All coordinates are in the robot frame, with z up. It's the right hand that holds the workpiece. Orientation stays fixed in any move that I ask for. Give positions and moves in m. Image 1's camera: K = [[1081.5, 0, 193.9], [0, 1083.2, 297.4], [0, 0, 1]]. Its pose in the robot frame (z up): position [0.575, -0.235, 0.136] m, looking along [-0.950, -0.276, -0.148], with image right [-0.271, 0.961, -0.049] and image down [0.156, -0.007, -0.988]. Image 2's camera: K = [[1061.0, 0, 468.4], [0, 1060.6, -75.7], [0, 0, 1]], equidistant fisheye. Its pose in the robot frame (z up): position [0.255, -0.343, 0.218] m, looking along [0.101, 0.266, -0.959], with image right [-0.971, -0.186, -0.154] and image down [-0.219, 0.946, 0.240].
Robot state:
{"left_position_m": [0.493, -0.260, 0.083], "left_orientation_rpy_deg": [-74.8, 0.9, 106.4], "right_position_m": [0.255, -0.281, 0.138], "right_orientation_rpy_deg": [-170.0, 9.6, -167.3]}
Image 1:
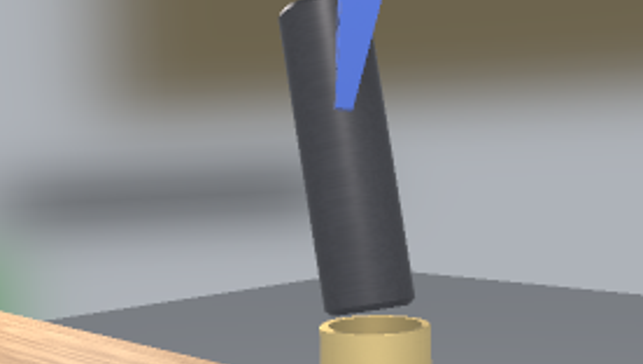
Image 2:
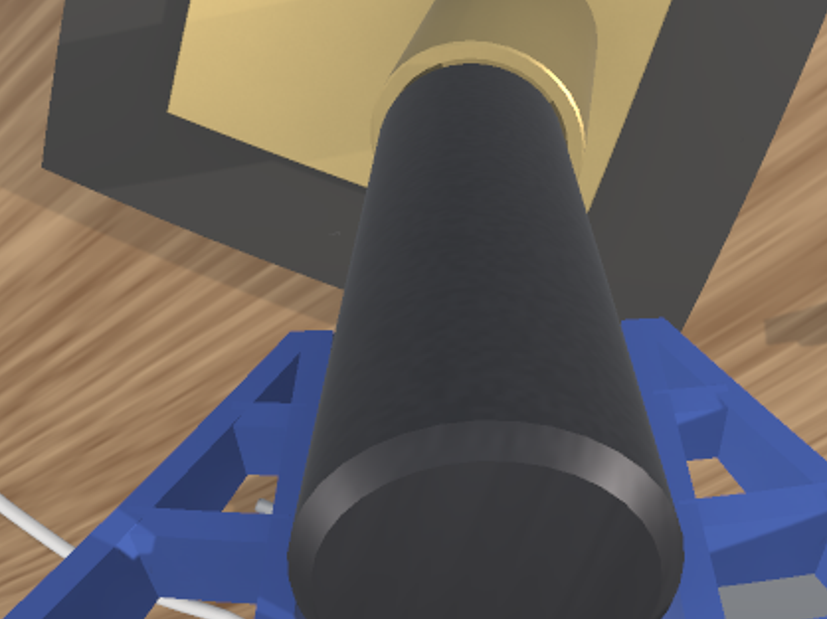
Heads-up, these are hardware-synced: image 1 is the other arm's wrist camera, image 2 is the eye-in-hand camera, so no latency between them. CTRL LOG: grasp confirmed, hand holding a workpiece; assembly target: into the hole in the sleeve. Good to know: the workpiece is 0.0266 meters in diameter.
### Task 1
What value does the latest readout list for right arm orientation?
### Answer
[-170.0, 9.6, -167.3]

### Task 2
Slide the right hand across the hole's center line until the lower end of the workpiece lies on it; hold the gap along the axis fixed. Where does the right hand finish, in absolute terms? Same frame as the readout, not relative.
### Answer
[0.255, -0.280, 0.138]

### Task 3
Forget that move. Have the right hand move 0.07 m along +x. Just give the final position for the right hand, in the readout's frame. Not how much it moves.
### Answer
[0.325, -0.281, 0.138]
